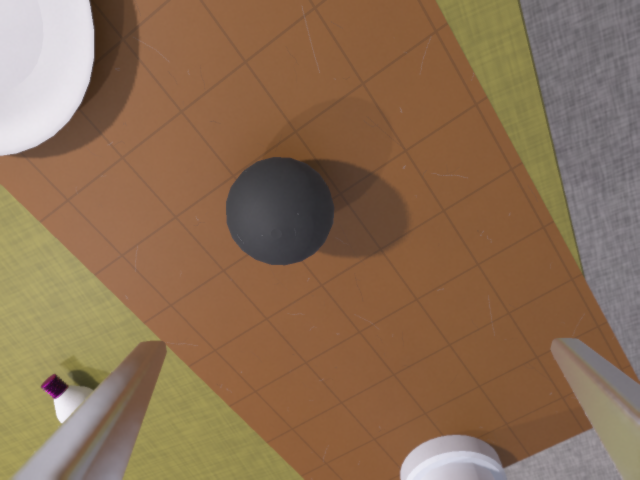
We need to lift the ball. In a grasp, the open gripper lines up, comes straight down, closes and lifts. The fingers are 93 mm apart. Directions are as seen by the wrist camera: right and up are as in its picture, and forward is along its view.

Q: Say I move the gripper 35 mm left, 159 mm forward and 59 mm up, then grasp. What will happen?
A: It slips out as the fingers close.

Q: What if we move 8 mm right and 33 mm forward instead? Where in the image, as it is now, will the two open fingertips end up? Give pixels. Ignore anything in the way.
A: (226, 324) and (527, 322)

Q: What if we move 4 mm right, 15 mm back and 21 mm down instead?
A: (160, 464) and (604, 460)

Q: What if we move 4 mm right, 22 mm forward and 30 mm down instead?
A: (205, 435) and (529, 432)

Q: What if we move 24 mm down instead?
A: (166, 449) and (551, 446)

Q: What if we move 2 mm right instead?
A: (175, 347) and (559, 345)

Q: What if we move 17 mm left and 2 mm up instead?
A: (97, 339) and (482, 336)

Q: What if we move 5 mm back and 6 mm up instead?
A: (159, 325) and (561, 322)
